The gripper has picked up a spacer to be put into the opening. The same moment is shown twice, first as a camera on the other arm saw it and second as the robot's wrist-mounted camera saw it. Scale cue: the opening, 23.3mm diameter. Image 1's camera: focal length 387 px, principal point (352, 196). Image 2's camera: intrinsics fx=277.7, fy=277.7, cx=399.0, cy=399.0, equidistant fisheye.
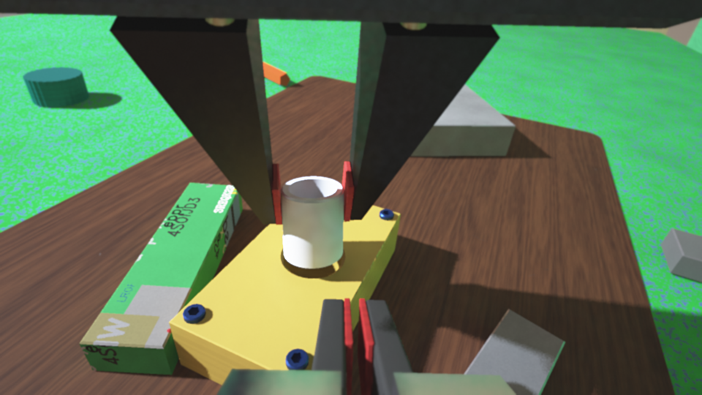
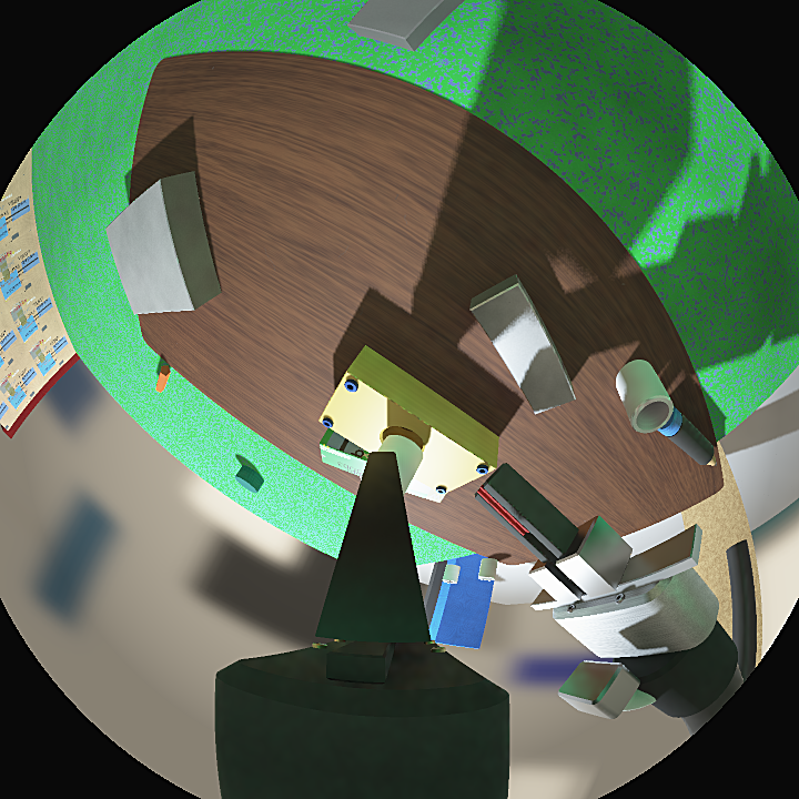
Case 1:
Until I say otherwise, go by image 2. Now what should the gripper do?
Swing the spacer's tail end 9° right and 3° to the near side, pivoting on its leading end. Move the spacer 2.3 mm left. Then slide it straight in.
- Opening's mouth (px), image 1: (313, 255)
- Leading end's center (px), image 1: (313, 251)
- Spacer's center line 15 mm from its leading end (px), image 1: (313, 216)
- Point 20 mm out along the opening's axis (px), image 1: (314, 214)
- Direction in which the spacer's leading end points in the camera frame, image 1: [-0.03, 0.91, 0.42]
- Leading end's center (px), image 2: (403, 449)
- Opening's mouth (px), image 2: (401, 442)
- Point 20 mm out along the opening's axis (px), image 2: (390, 472)
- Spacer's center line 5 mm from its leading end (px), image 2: (399, 456)
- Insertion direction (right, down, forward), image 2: [0.29, -0.66, 0.69]
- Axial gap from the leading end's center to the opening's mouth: 4.2 mm
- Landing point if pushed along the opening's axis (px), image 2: (405, 443)
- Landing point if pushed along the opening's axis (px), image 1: (313, 259)
